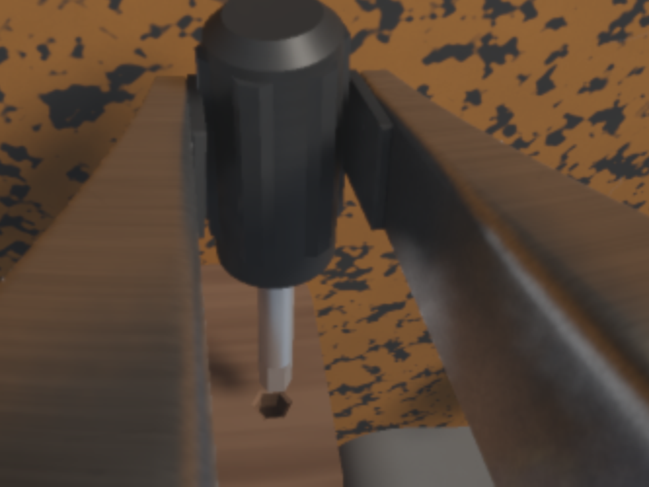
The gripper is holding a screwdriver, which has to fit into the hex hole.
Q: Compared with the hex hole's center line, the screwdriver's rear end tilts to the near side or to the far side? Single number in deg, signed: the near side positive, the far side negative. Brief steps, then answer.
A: If it were straight, the screwdriver would be seen about 27° from end-on
It's seen about 33° from end-on
Its rear end leans 33 - 27 = 6° to the far side, so its tip points to the near side
So: -6
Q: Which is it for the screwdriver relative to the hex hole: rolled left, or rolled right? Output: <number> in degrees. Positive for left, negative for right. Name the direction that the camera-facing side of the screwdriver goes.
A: 2
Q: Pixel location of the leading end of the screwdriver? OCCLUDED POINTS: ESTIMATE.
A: [275, 381]
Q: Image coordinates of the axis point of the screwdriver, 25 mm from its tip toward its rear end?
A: [275, 312]
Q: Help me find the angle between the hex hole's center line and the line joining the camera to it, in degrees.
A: 26
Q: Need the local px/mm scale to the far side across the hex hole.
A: 3.9
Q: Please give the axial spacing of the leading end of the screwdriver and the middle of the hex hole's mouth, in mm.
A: 10.9
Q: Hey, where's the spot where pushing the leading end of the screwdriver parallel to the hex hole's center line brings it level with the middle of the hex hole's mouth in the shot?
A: [271, 402]
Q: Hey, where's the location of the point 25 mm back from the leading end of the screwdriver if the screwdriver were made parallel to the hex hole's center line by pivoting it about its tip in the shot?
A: [283, 324]
